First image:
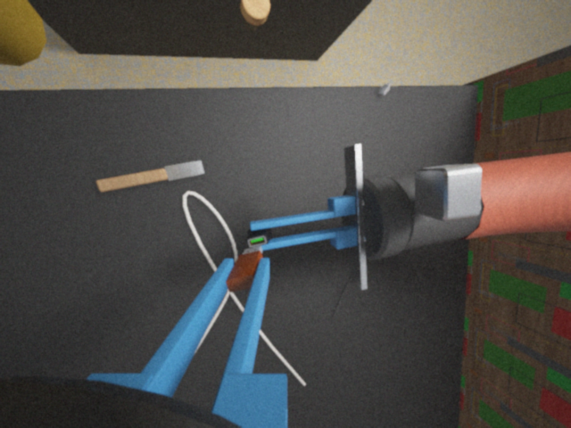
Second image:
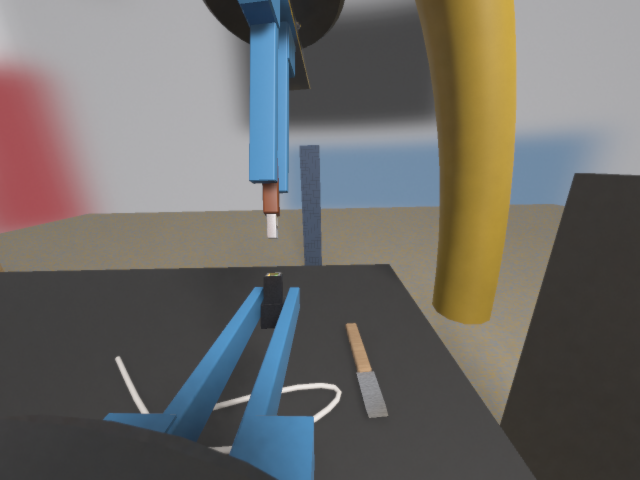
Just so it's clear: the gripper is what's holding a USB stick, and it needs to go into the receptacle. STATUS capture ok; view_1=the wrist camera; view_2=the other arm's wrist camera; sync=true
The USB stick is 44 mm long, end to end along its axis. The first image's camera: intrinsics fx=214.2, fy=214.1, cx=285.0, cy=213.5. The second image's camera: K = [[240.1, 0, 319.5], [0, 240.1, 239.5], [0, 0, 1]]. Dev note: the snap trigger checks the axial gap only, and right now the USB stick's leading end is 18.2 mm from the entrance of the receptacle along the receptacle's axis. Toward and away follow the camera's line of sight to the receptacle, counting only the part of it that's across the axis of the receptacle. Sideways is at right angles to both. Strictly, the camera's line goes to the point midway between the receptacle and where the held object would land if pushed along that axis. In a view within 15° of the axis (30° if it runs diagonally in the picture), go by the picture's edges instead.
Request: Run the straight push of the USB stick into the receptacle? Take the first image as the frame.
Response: Yes. It's lined up and straight, so slide it straight in.
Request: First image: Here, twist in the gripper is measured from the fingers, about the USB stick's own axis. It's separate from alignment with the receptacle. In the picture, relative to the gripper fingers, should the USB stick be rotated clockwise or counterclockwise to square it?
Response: It should be rotated clockwise.
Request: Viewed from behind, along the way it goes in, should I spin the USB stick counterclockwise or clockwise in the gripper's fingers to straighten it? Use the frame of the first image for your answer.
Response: clockwise
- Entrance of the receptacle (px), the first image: [257, 241]
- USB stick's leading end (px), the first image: [253, 250]
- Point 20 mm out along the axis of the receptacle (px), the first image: [253, 251]
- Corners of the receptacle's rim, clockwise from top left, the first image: [248, 240], [263, 236], [265, 242], [250, 246]
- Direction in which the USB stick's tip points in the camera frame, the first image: [0.01, -0.23, 0.97]
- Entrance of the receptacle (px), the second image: [273, 274]
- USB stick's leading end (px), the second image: [272, 238]
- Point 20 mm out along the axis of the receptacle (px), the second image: [272, 234]
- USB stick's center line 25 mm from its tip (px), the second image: [271, 189]
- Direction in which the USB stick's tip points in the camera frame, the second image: [0.04, 1.00, -0.03]
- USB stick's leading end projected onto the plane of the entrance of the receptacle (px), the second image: [273, 274]
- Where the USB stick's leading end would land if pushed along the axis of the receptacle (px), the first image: [257, 241]
